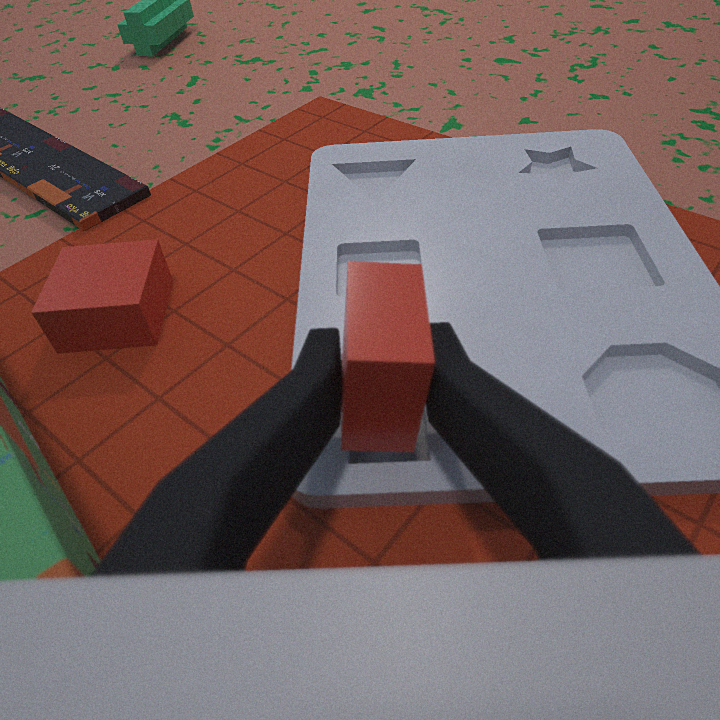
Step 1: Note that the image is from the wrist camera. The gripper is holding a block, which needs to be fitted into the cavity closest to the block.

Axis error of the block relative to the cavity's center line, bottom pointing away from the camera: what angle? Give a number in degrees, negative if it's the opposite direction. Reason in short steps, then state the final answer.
Bottom at [375, 399]
30 mm back along its center line: [386, 318]
If it were straight, that would be at [370, 318]
The difference has a component of 0.5 px toward the camera
At about 2.96 px/mm, that's 0.5 / 2.96 = 0.2 mm
Its rear end leans asin(0.2 / 30) = 0° that way
So: 0

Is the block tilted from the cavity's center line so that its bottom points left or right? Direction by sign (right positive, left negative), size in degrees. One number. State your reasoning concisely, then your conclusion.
Bottom at [375, 399]
30 mm back along its center line: [386, 318]
If it were straight, that would be at [370, 318]
The difference has a component of 15.8 px right
At about 4.32 px/mm, that's 15.8 / 4.32 = 3.7 mm
Its rear end leans asin(3.7 / 30) = 7° that way, so its bottom points left
So: -7

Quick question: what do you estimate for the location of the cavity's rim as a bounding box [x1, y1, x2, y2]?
[347, 358, 430, 464]

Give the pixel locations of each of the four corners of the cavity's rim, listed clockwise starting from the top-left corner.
[348, 361], [419, 358], [430, 460], [347, 464]

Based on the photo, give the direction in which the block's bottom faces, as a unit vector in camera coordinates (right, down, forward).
[-0.07, 0.67, 0.73]

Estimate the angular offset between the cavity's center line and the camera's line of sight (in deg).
38°

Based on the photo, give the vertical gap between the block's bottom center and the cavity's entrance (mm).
4.9 mm

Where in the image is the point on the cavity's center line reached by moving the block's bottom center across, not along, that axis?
[385, 396]
